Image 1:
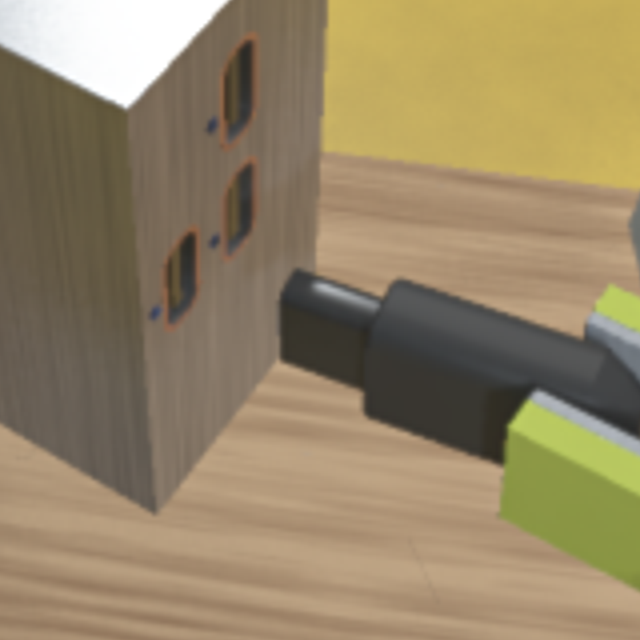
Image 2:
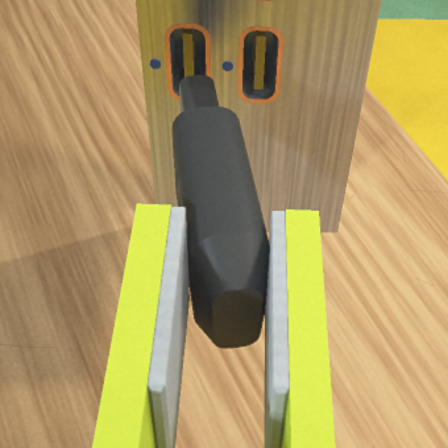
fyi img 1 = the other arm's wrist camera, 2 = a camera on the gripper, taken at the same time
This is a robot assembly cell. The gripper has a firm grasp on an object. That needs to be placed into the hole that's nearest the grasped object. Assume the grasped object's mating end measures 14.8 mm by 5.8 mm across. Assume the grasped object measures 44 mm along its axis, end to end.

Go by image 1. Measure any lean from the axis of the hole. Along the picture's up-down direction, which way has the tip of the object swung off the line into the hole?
Downward

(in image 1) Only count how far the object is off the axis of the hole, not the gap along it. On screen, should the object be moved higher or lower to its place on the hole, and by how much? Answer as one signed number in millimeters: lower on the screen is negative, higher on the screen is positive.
-2.1 mm

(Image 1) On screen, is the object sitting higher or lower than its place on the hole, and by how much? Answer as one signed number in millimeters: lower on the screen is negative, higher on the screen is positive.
+2.1 mm

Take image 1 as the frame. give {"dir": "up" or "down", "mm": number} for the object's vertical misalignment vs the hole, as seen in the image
{"dir": "up", "mm": 2.1}

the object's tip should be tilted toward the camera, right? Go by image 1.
no

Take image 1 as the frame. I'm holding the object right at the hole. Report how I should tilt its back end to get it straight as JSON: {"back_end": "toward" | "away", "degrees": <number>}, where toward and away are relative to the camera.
{"back_end": "toward", "degrees": 3}

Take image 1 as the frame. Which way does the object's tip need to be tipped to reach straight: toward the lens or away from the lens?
Away from the lens, by 3°.
